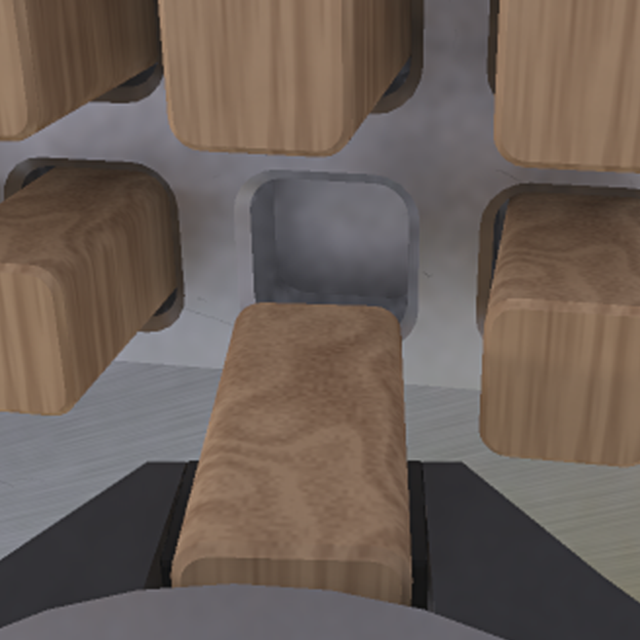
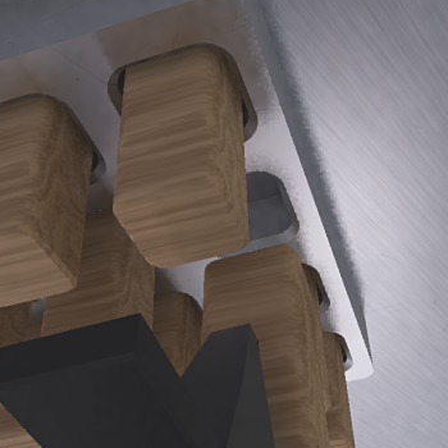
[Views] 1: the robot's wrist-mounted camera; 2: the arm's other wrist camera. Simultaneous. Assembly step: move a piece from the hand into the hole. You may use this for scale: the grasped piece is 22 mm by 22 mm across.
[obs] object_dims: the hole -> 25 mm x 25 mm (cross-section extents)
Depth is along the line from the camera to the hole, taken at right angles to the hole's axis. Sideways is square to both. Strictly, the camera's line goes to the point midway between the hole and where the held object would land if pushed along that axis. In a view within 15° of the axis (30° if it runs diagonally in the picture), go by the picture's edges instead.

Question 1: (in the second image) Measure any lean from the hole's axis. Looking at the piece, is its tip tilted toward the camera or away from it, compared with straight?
away

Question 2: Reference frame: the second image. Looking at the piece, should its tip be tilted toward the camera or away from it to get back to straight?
toward

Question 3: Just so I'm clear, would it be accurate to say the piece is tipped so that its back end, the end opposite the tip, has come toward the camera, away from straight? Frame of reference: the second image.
Yes

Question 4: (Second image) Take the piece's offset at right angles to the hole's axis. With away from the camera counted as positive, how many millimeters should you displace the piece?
5.7 mm

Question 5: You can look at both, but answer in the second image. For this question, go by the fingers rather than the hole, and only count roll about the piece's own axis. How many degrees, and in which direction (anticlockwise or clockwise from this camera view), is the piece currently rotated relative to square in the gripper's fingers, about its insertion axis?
2°, clockwise

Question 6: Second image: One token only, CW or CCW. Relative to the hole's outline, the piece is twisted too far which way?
CW

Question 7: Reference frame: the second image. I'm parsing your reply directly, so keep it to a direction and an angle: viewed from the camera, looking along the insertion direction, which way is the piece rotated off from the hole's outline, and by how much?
clockwise 2°

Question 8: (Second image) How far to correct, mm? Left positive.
4.3 mm

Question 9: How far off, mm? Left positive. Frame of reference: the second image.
-4.3 mm

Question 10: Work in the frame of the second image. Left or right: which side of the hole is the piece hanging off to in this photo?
right
